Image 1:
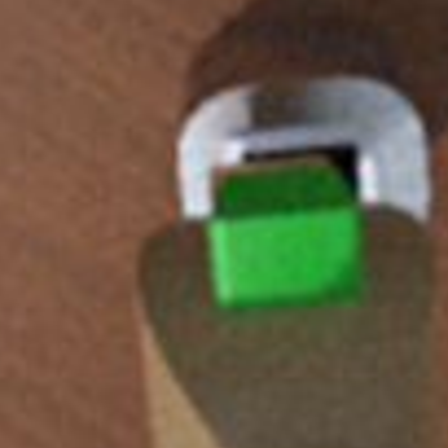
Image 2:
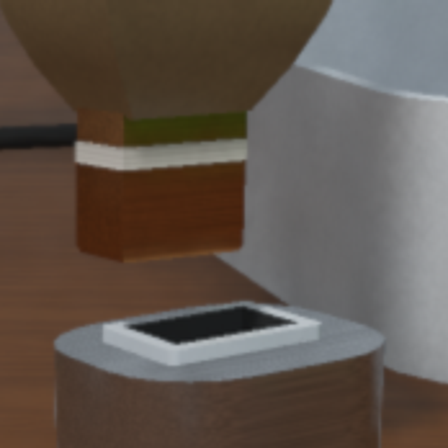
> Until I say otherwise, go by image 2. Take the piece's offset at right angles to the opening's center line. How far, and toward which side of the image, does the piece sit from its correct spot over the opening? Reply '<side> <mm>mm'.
left 5.0mm
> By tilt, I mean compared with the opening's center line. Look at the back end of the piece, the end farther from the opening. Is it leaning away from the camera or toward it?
Away
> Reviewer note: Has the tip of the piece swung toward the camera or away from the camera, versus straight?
The tip has swung 3° toward the camera.
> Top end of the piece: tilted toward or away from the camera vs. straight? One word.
away
